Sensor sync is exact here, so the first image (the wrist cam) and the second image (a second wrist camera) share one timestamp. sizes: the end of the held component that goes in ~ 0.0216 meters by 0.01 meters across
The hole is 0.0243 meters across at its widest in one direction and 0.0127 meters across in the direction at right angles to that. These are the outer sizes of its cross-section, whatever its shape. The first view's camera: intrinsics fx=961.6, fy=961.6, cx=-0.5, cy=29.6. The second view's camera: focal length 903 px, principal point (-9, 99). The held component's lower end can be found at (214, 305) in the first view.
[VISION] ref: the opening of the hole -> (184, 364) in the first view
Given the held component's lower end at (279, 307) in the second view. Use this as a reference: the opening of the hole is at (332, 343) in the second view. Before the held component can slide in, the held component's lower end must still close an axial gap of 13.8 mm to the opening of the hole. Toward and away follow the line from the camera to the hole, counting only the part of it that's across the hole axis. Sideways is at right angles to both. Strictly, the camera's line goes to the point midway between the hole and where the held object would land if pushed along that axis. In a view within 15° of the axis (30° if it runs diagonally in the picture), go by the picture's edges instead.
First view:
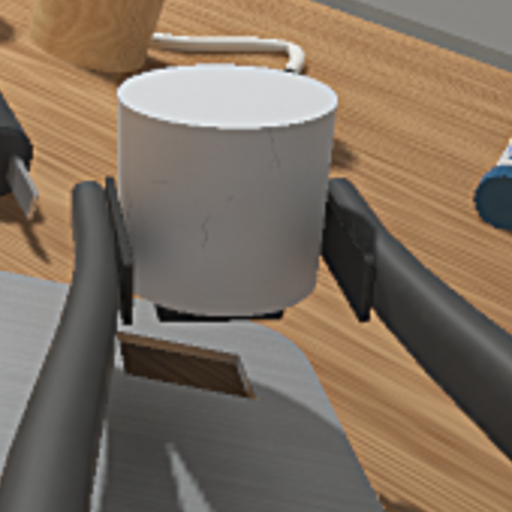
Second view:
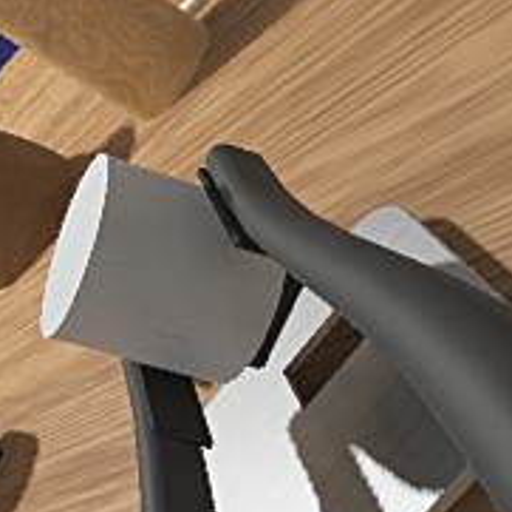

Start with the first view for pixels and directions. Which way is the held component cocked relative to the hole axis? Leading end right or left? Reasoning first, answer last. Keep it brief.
Leading end at (214, 305)
30 mm back along its center line: (222, 150)
If it were straight, that would be at (268, 155)
The difference has a component of 44.2 px left
At about 6.21 px/mm, that's 44.2 / 6.21 = 7.1 mm
Its rear end leans asin(7.1 / 30) = 14° that way, so its leading end points right
=> right
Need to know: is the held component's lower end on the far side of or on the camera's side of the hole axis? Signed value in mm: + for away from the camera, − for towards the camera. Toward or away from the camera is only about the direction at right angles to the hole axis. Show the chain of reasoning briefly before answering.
The first view: leading end at (214, 305), hole at (184, 364)
The second view: leading end at (279, 307), hole at (332, 343)
Let g be the gap along the axis, d the offset away from the first view's camera, and s the offset to the right in the first view
s ≈ 1.4 mm
In the first view it looks 11.3 mm out along the axis: 0.85 g + 0.53 d = 11.3
In the second view it looks -0.6 mm across the axis (down is positive): -0.63 d - 0.78 s = -0.6
Solving: g = 13.8 mm, d = -0.8 mm
=> -0.8
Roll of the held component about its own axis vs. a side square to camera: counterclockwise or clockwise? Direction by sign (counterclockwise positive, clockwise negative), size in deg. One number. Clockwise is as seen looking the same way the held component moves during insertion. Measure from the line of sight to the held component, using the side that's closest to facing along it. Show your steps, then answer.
Across its leading end, its midline runs from (156, 306) to (272, 304)
Square to the camera, that would run from (155, 298) to (274, 312)
So it's rolled about 13° counterclockwise
=> 13
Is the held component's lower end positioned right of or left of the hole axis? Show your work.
Leading end at (214, 305), hole at (184, 364)
Gap along the axis ≈ 13.8 mm
Pushed straight in, it lands at (191, 369)
Its miss has a component of 7.9 px right
Scale that way ≈ 5.77 px/mm
Offset = 7.9 / 5.77 = 1.4 mm
=> right
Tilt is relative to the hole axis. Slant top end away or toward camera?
away
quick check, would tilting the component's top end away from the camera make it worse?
no
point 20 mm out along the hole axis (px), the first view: (218, 270)
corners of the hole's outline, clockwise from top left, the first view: (115, 330), (239, 354), (257, 400), (125, 374)
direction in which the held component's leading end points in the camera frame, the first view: [0.02, 0.95, 0.31]
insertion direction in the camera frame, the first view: [-0.24, 0.92, 0.30]
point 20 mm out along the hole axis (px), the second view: (247, 291)
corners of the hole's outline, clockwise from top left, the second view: (360, 277), (388, 312), (302, 411), (281, 371)
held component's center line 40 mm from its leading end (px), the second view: (74, 245)
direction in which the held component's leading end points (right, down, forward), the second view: [0.95, 0.29, 0.09]
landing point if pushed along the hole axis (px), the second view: (337, 342)
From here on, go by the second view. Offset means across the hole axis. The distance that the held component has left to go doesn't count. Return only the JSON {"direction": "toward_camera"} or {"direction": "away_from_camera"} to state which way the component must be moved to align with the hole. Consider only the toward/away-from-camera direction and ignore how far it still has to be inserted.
{"direction": "away_from_camera"}
